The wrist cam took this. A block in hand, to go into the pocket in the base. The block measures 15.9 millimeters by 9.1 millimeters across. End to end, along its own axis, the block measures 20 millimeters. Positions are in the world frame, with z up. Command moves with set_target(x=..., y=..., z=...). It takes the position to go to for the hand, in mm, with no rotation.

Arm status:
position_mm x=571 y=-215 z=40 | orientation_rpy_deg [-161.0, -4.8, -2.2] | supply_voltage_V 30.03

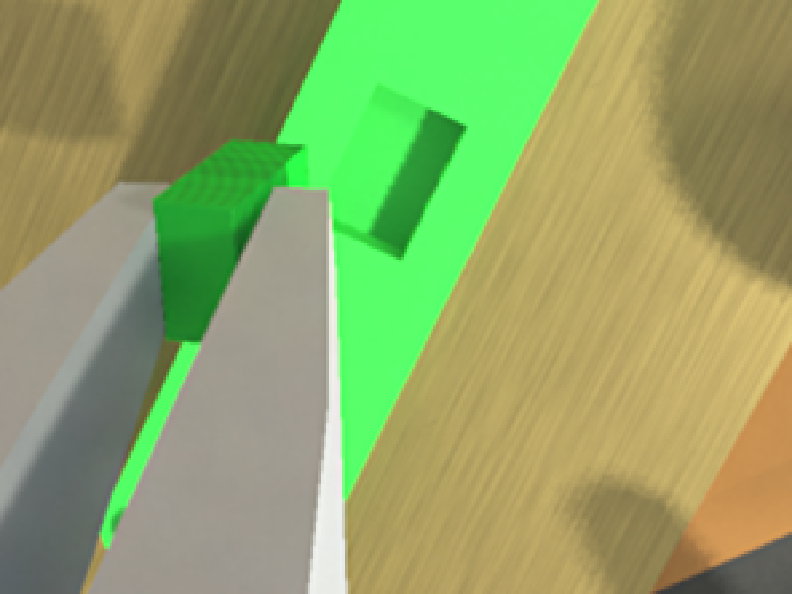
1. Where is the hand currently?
x=571 y=-215 z=40
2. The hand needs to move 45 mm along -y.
set_target(x=571, y=-260, z=40)
